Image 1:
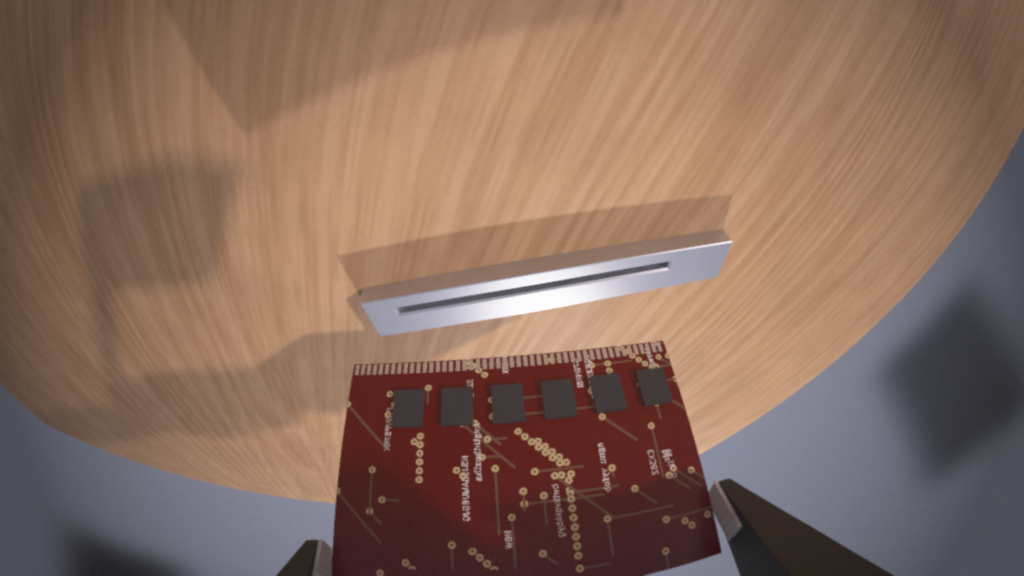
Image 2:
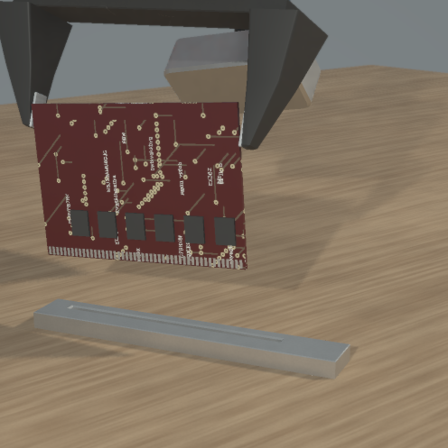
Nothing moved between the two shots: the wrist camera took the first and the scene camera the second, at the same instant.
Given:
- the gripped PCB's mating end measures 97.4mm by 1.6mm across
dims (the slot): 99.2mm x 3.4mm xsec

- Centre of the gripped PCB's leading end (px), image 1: [509, 357]
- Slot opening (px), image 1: [537, 288]
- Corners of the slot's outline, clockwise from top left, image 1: [398, 308], [667, 262], [665, 269], [401, 314]
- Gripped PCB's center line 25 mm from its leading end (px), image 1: [515, 436]
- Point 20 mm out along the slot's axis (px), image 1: [549, 335]
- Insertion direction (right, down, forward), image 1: [-0.14, -0.74, 0.66]
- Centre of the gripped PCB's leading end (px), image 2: [142, 261]
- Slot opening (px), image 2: [171, 322]
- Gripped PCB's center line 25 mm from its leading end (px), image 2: [138, 203]
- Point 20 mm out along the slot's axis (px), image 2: [170, 278]
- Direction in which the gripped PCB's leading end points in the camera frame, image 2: [0.07, 0.95, 0.30]
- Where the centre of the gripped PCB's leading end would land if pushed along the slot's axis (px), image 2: [143, 317]
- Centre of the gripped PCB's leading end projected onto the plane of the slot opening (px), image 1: [498, 293]
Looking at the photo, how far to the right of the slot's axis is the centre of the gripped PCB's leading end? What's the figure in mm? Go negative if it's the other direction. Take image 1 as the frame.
-13.4
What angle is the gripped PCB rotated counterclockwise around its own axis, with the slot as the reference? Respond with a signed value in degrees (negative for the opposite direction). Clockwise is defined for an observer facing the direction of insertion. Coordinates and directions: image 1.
-3
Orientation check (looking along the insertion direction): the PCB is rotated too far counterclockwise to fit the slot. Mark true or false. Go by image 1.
False
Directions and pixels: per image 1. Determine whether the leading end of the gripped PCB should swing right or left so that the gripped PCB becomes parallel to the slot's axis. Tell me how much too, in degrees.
4° left
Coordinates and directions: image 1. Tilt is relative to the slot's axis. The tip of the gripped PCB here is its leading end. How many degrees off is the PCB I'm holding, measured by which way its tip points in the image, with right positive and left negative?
4°
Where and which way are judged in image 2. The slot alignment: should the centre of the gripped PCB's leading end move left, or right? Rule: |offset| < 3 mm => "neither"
Right
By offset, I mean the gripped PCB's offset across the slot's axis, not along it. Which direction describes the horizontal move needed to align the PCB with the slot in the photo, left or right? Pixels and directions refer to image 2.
Right
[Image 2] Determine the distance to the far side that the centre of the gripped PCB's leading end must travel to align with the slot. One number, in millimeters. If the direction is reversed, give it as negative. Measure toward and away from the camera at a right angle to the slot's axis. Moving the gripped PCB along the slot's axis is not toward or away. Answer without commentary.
-6.7
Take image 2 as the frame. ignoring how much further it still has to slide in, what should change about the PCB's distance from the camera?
make it closer
